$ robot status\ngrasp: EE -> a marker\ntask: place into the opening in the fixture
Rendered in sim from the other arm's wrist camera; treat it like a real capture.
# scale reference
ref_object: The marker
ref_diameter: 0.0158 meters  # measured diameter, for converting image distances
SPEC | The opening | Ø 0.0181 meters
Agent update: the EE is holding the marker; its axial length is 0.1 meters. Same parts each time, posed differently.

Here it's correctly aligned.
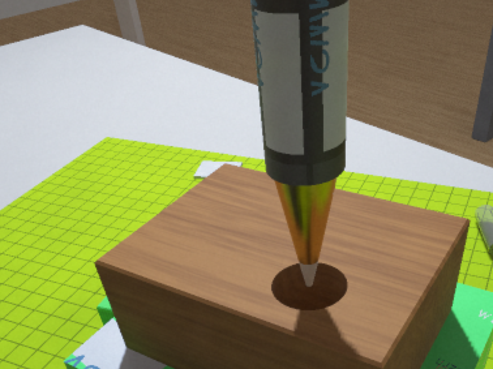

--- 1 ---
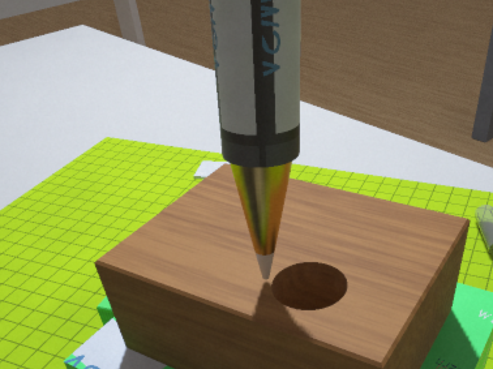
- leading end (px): (265, 277)
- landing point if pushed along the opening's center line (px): (266, 281)
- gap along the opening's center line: 1.2 mm

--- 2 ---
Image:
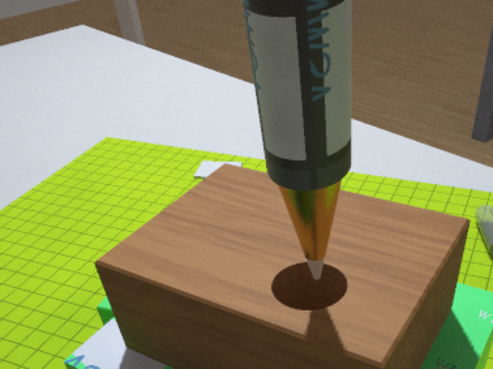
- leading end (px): (316, 277)
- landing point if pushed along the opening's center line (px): (317, 289)
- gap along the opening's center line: 3.6 mm

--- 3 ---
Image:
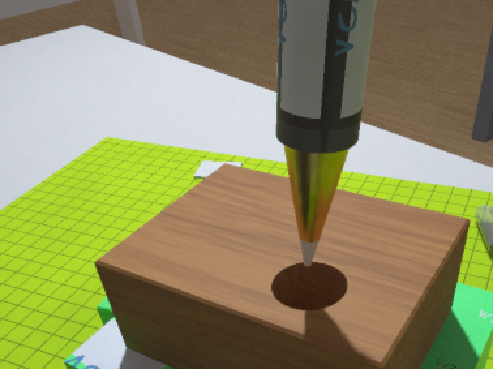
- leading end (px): (307, 264)
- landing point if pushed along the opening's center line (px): (308, 284)
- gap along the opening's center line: 5.8 mm

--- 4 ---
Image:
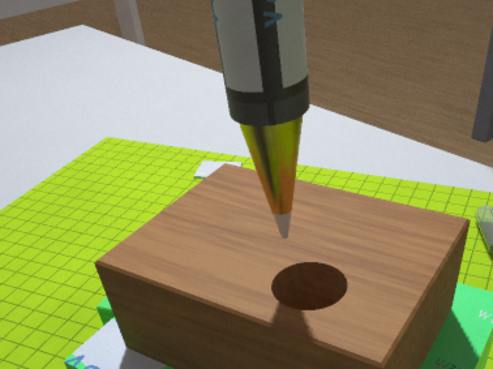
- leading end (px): (284, 236)
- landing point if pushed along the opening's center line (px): (287, 268)
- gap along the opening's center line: 9.2 mm

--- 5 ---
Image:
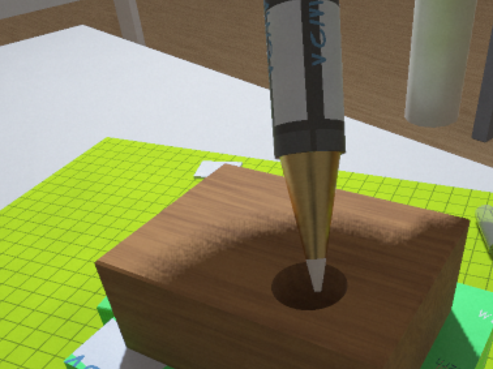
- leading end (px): (317, 290)
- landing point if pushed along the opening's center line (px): (317, 292)
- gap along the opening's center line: 0.6 mm

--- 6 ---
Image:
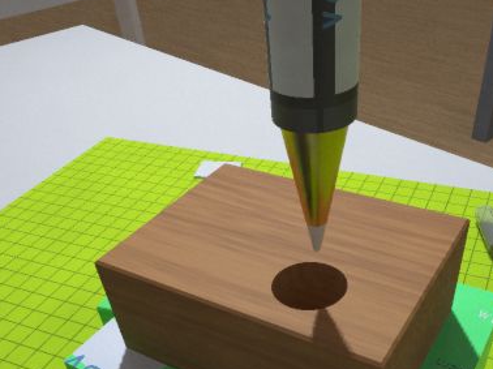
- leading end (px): (316, 249)
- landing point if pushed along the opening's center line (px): (317, 284)
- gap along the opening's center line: 10.0 mm

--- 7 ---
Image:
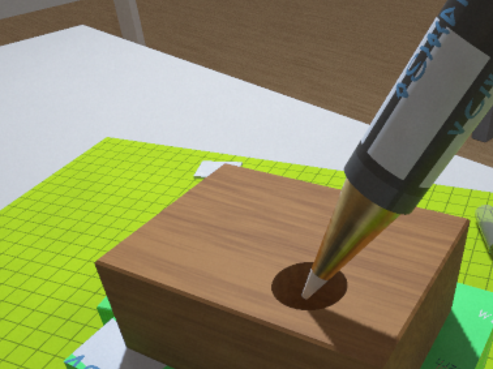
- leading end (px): (304, 296)
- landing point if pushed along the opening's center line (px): (305, 300)
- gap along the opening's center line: 1.2 mm
